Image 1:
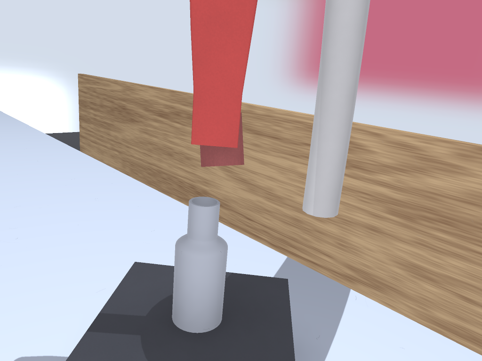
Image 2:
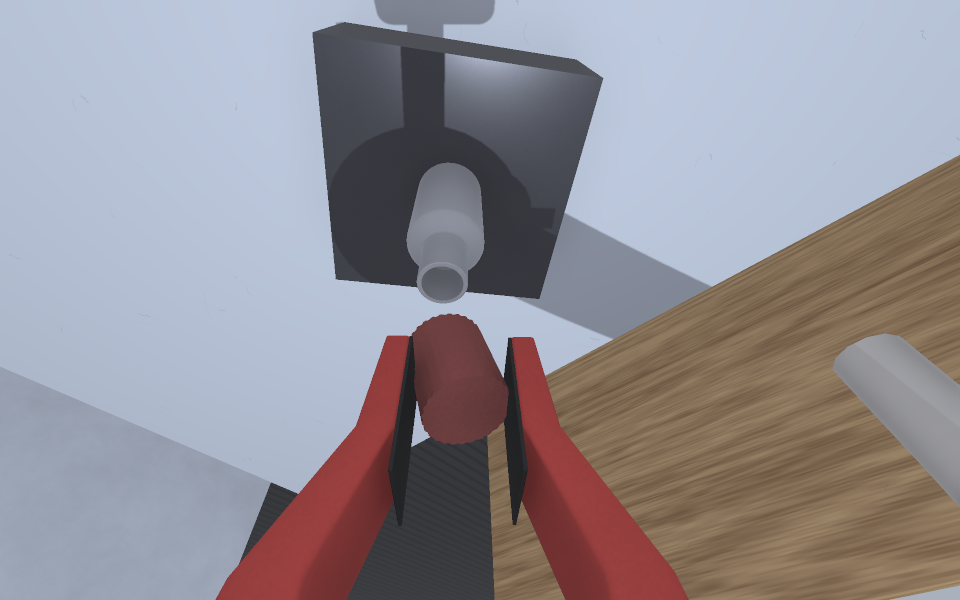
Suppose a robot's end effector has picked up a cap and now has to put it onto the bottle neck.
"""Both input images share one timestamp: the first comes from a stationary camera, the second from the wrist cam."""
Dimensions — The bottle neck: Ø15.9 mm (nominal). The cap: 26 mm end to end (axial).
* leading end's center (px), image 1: (222, 165)
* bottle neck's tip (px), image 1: (204, 201)
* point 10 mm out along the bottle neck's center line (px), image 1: (205, 182)
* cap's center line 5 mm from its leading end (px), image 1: (222, 155)
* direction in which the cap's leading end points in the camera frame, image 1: [0.05, 1.00, 0.04]
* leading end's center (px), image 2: (445, 345)
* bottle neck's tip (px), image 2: (442, 284)
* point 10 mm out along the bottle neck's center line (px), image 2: (440, 304)
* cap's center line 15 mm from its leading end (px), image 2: (457, 380)
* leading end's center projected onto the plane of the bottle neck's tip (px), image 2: (447, 303)
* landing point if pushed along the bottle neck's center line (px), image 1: (220, 201)
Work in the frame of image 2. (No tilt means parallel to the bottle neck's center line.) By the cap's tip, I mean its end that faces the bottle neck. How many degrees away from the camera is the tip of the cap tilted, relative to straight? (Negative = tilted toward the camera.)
8°
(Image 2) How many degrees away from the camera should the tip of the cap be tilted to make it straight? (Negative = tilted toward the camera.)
-8°
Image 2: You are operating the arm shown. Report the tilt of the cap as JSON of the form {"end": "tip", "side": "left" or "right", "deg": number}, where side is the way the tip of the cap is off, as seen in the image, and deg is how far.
{"end": "tip", "side": "left", "deg": 13}
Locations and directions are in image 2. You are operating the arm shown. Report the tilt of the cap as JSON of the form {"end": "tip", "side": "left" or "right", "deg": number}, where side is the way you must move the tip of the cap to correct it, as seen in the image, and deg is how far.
{"end": "tip", "side": "right", "deg": 13}
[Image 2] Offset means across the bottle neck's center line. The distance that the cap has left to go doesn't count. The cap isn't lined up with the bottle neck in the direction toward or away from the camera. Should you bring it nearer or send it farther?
Nearer
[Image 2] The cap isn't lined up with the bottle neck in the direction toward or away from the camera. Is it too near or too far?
Too far
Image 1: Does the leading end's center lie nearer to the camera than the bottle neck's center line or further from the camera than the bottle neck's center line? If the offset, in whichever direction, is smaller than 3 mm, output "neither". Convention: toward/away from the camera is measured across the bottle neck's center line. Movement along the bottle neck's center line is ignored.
neither
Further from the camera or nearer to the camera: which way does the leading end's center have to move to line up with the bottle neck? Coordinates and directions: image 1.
nearer
